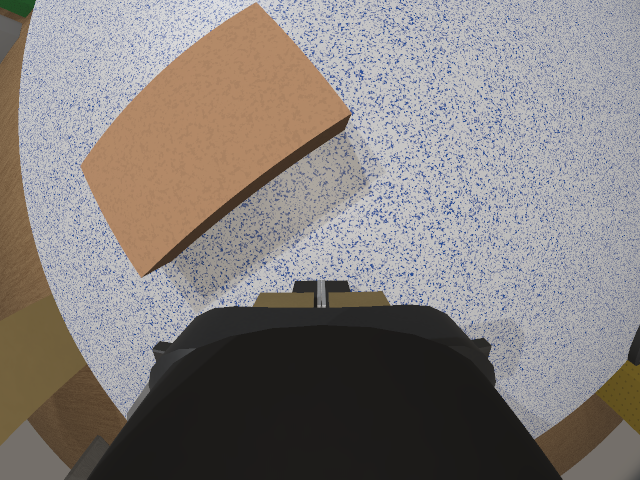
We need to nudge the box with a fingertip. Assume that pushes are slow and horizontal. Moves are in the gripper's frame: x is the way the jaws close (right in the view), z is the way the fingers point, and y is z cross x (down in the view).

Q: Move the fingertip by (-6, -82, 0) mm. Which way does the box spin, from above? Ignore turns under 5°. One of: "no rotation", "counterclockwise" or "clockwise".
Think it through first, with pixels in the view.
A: The push goes from (321, 295) to (306, 114).
In the view, it goes mostly up.
The center of mass is at (198, 140). Projected to the push's height, it's at (204, 142).
The push's line passes right of the center of mass.
Pushing up, right of the center of mass, turns it counterclockwise.
Answer: counterclockwise

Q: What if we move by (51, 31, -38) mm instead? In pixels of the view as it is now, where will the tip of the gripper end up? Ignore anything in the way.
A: (443, 389)

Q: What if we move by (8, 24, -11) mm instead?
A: (339, 350)

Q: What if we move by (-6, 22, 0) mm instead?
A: (309, 334)

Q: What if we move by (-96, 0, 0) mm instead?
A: (146, 288)
